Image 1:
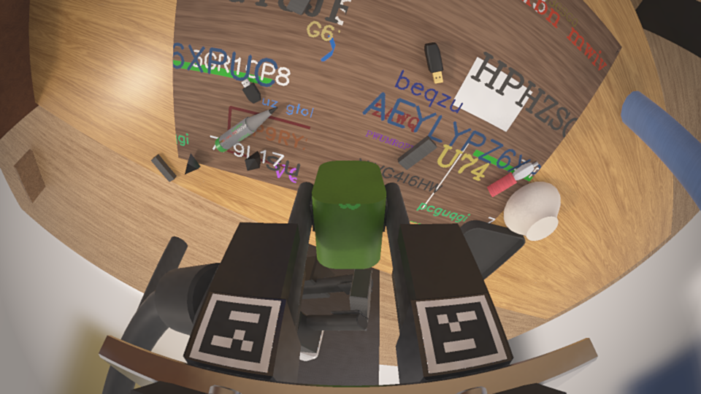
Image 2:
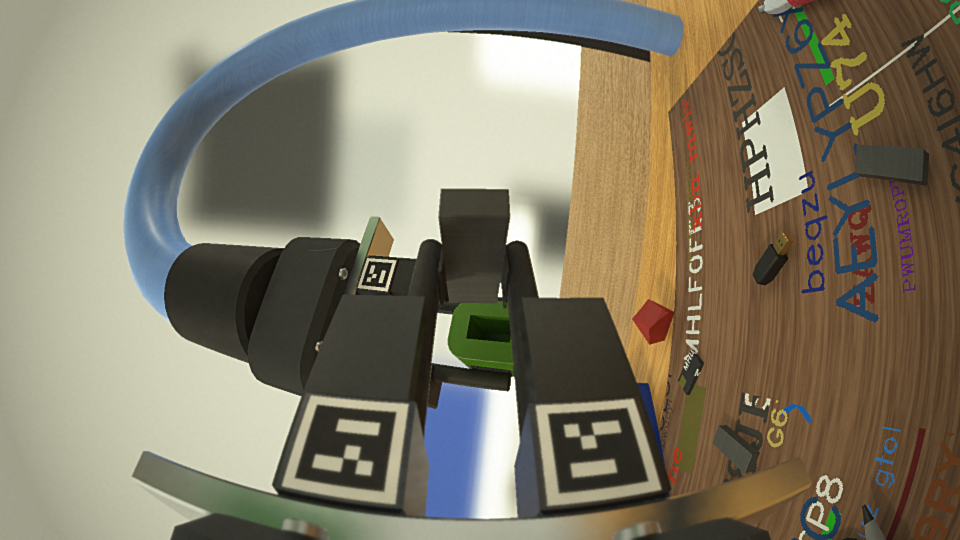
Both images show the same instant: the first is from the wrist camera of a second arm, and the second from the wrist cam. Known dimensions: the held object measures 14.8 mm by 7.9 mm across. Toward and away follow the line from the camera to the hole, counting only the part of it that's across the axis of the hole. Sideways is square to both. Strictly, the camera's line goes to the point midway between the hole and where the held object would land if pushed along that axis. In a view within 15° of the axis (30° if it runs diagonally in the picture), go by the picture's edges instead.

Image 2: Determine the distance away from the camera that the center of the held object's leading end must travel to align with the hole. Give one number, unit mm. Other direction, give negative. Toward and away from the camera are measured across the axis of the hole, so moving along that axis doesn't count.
-4.6

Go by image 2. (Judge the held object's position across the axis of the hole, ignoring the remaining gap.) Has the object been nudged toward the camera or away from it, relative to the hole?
Away from it

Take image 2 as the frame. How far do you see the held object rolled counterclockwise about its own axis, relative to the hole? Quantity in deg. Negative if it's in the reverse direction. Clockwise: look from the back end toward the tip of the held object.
10

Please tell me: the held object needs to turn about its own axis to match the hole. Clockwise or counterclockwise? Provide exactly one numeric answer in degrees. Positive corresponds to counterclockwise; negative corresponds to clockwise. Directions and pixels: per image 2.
-10

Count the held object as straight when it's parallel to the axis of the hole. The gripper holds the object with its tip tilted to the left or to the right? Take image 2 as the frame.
The tip is tilted to the left.

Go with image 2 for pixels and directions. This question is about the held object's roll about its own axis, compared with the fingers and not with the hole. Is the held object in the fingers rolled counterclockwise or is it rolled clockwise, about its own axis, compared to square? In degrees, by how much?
0°
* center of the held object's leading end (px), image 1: (361, 282)
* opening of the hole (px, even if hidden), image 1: (350, 241)
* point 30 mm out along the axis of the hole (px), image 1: (350, 292)
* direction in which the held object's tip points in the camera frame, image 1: [-0.04, -0.73, -0.68]
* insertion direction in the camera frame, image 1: [0.01, -0.88, -0.48]
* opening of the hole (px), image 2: (489, 328)
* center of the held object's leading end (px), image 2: (473, 292)
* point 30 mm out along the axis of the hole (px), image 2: (468, 295)
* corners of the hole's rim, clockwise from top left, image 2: (470, 314), (513, 318), (509, 342), (465, 338)
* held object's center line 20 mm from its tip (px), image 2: (473, 260)
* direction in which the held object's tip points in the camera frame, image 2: [-0.02, 0.48, 0.88]
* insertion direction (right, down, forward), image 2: [0.23, 0.46, 0.86]
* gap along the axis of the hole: 21.6 mm
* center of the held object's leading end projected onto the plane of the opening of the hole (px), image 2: (487, 316)
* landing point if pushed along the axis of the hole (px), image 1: (362, 244)

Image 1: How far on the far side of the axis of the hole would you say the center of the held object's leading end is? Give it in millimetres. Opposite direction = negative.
-1.3

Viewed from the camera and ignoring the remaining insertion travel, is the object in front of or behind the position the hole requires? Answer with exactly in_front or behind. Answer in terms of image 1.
in_front

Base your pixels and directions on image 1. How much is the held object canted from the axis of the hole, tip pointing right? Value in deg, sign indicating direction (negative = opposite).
-2
